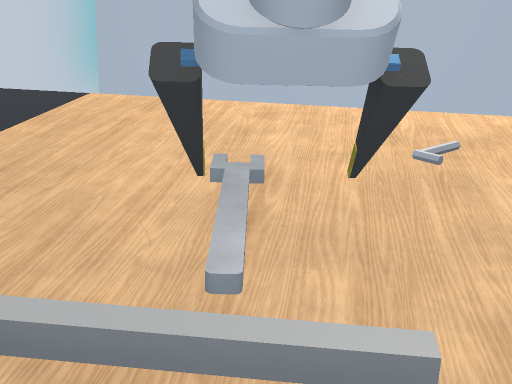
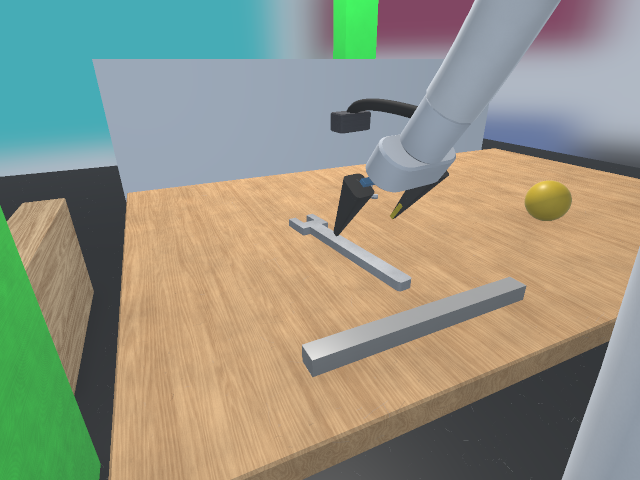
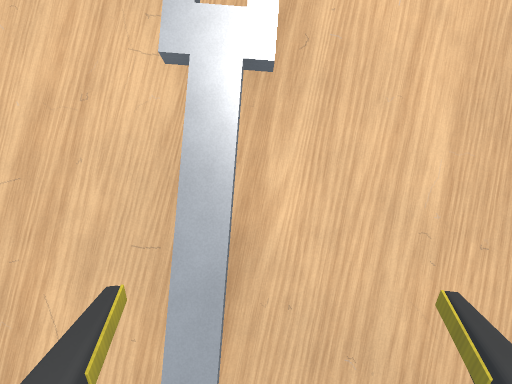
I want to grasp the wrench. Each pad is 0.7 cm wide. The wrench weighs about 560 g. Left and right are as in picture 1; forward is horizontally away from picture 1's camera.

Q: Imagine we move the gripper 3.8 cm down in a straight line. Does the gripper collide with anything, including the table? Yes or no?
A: Yes
